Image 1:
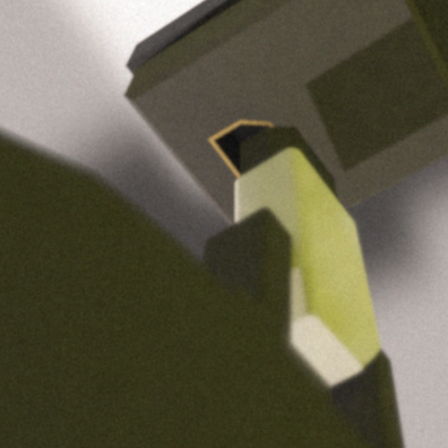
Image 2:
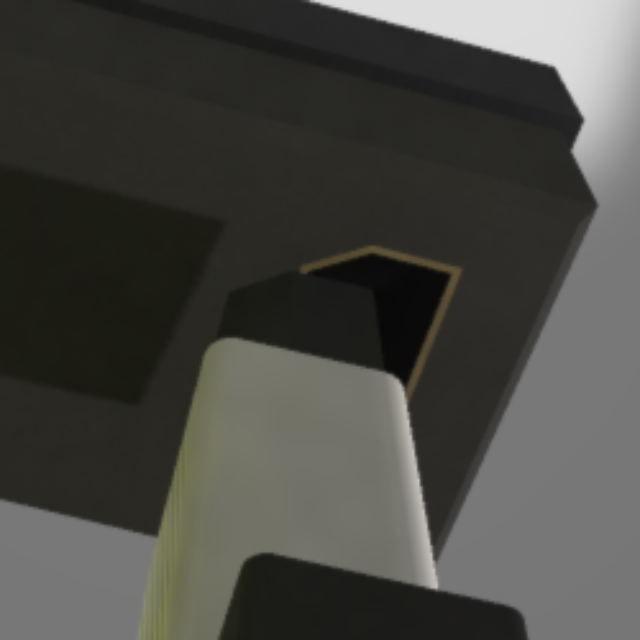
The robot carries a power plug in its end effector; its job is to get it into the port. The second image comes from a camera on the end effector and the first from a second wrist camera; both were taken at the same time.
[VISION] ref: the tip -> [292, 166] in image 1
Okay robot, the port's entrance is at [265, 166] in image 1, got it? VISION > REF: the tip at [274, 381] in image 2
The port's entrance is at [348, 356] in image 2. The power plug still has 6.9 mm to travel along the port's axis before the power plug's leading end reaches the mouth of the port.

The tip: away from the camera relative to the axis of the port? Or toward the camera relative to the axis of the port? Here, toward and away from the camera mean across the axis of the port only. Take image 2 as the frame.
Toward
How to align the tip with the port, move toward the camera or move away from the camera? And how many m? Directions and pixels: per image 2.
Away, 0.0021 m
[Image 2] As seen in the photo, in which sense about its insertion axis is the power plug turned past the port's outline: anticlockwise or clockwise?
anticlockwise
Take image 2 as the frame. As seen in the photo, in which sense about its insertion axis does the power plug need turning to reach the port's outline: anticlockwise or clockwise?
clockwise
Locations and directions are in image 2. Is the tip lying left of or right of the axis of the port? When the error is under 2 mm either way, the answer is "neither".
Left
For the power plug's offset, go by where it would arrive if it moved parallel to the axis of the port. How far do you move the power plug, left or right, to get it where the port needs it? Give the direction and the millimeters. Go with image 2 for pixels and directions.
6.7 mm right
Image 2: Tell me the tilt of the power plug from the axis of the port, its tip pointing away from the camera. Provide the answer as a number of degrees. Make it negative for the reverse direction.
5
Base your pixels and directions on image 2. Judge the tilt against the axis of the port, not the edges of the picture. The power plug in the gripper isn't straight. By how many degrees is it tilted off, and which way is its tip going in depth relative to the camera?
5°, tip away from the camera
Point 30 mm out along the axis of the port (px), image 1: [262, 239]
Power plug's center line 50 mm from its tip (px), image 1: [311, 328]
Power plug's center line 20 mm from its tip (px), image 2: [269, 535]
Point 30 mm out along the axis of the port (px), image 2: [361, 613]
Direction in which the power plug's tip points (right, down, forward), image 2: [0.05, -0.34, 0.94]
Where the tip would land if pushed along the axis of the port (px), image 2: [276, 336]
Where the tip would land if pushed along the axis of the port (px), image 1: [292, 151]
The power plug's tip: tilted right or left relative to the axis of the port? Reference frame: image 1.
Left
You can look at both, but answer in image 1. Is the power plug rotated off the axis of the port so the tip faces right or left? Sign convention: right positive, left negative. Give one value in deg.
-3
